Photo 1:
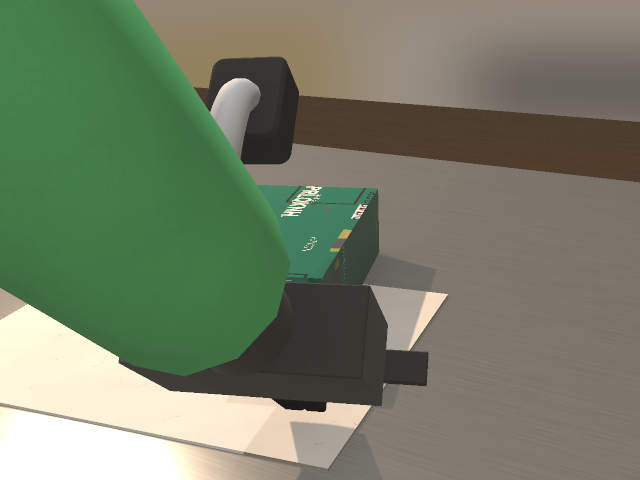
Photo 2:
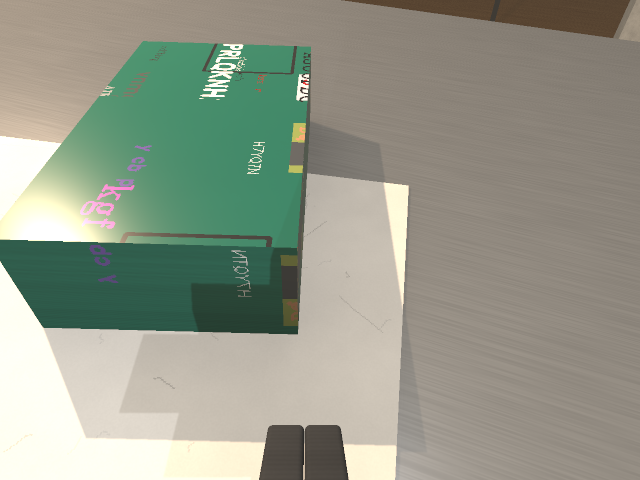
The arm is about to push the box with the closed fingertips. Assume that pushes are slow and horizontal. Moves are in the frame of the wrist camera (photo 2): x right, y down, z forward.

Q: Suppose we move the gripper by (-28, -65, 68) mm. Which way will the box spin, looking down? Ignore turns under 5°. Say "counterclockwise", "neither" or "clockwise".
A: neither
